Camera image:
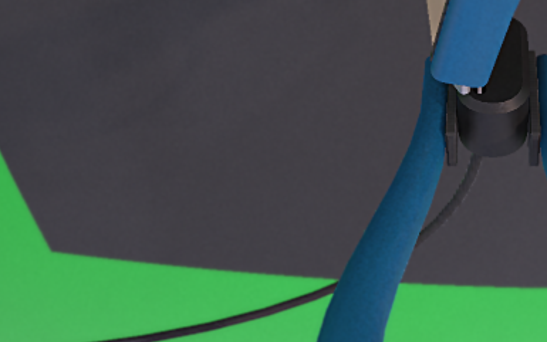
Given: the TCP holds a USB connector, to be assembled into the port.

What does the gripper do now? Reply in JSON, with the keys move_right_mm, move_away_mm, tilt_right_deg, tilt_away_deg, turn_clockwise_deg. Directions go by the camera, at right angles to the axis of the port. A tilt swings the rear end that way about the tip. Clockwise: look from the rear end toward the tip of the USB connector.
{"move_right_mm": 4.6, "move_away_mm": 1.6, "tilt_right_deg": 2, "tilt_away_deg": 5, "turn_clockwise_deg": 31}
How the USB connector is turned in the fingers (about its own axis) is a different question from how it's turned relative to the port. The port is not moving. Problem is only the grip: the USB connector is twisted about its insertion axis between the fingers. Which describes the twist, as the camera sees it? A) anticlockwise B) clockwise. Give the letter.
A
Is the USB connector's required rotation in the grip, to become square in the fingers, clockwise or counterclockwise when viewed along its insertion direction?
Clockwise
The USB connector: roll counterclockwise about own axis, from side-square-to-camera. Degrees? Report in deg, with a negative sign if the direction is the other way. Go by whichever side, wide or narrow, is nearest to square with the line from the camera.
25
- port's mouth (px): (480, 78)
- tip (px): (457, 79)
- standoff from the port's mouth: 1.7 mm
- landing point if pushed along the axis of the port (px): (457, 85)
